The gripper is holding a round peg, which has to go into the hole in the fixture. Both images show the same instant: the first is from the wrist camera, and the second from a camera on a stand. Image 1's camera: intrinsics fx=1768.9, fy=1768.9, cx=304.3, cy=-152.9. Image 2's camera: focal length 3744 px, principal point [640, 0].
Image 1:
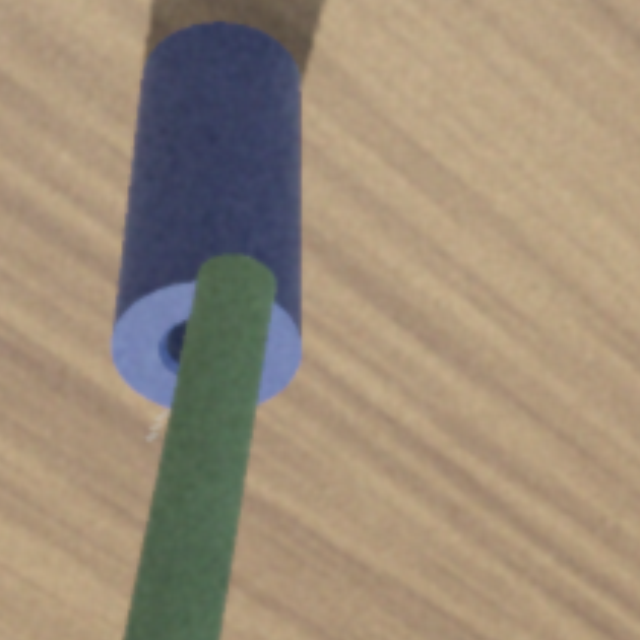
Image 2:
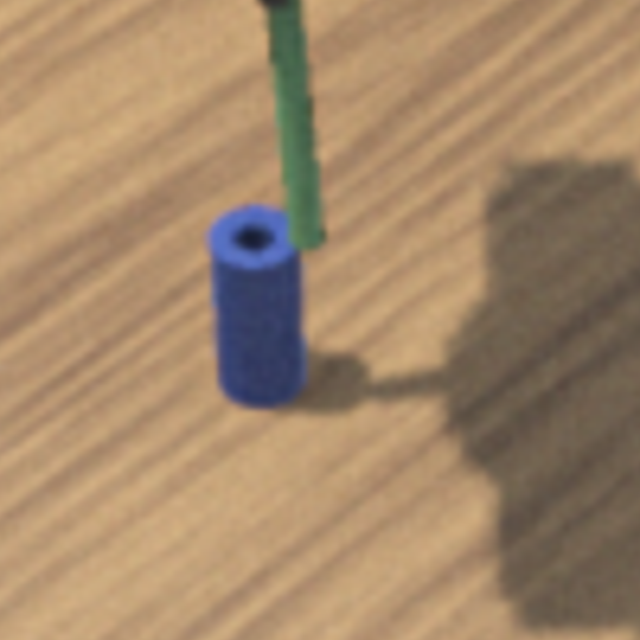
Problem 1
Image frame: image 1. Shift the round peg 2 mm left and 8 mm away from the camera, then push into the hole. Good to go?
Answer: Not yet. Tilt the round peg's back end 6° right and 3° toward the camera, pivoting on its tip. Then make that move, and slide it straight in.

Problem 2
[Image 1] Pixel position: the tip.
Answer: [237, 277]

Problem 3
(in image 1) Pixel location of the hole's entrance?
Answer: [206, 350]

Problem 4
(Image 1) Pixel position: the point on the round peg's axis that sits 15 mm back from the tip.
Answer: [206, 449]

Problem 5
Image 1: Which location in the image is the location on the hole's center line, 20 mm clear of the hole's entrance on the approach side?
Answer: [194, 581]

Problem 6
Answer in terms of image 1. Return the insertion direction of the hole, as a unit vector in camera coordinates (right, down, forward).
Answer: [-0.01, -0.54, 0.84]

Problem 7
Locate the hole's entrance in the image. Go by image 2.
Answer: [254, 236]

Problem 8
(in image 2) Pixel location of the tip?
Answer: [307, 242]

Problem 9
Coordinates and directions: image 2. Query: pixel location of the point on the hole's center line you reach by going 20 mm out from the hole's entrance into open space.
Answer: [249, 141]

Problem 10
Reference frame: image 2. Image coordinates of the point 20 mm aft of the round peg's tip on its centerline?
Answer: [297, 138]

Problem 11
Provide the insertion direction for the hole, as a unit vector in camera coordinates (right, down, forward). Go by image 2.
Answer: [-0.02, 0.78, 0.62]

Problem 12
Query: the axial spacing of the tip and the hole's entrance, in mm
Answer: 0

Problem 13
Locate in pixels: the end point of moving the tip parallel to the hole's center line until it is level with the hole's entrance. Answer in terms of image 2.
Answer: [307, 244]

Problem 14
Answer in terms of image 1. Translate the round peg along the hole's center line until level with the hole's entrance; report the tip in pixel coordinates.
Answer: [237, 272]

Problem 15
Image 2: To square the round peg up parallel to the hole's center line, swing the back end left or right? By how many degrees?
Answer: 3° right

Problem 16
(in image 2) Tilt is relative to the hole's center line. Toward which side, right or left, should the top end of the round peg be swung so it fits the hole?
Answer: right
